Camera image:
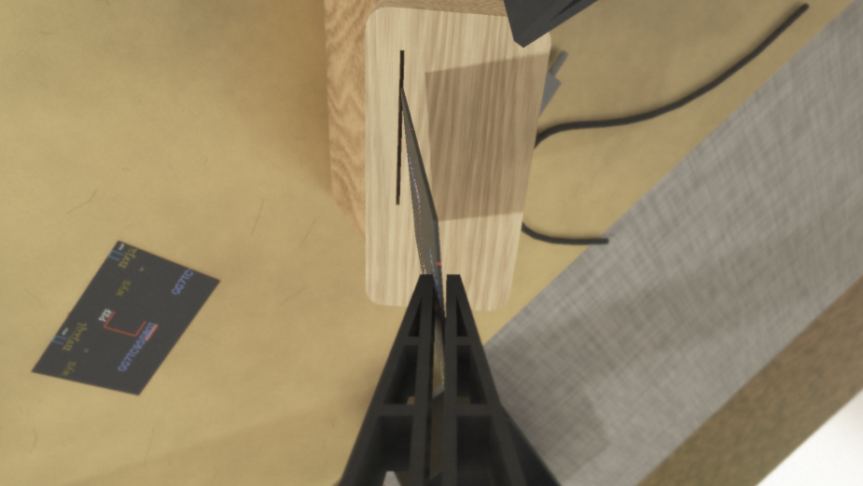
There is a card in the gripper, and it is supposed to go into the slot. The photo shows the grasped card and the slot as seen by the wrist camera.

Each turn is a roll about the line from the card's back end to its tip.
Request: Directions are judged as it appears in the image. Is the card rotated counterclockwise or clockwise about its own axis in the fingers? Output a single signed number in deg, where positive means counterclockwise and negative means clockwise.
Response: 3
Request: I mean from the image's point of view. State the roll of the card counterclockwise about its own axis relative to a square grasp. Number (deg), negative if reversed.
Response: 3
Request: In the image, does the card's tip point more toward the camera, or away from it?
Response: Away
